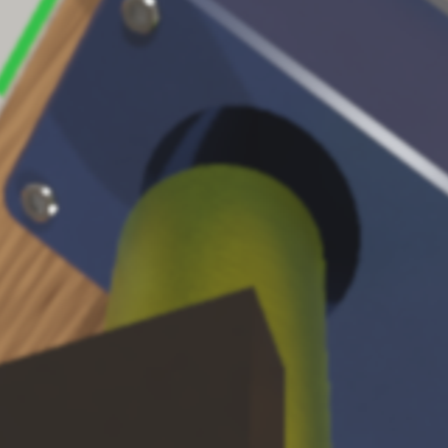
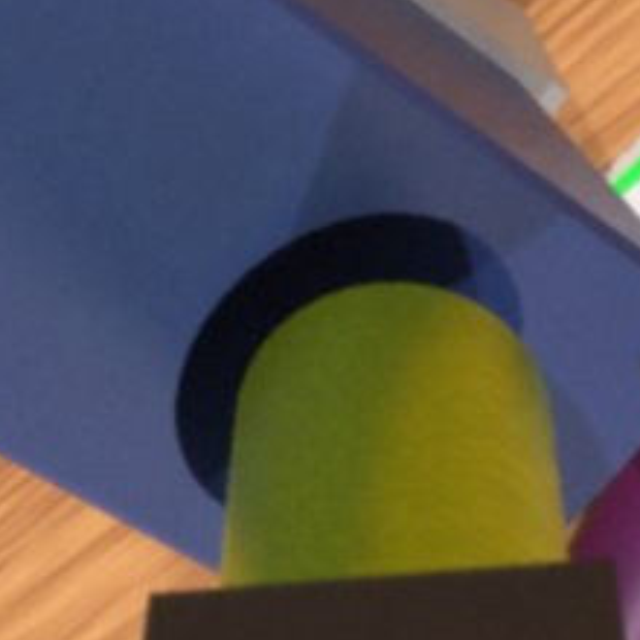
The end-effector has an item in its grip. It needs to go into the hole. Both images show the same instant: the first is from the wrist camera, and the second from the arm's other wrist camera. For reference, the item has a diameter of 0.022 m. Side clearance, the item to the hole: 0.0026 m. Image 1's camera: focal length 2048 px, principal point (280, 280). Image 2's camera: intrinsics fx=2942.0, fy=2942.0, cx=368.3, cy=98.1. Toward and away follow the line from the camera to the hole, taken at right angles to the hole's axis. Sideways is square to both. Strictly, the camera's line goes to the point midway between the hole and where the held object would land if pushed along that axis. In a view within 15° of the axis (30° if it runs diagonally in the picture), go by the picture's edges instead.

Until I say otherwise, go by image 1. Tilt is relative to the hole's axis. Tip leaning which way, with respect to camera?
Away from the camera.

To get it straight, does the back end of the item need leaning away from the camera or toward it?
Away from the camera
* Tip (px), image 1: (220, 260)
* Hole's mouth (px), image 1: (247, 223)
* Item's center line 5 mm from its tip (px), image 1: (218, 280)
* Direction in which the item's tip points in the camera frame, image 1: [0.00, -0.42, 0.91]
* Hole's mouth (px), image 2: (352, 374)
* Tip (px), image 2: (394, 426)
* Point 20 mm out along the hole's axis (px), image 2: (466, 539)
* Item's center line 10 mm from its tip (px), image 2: (394, 496)
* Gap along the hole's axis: 8.6 mm
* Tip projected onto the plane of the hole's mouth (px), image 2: (347, 358)
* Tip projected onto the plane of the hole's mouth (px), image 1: (254, 236)

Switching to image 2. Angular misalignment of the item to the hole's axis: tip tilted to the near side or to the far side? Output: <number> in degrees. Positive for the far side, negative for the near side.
20

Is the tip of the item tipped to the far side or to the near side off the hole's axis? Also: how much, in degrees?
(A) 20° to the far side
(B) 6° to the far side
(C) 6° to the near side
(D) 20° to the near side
A
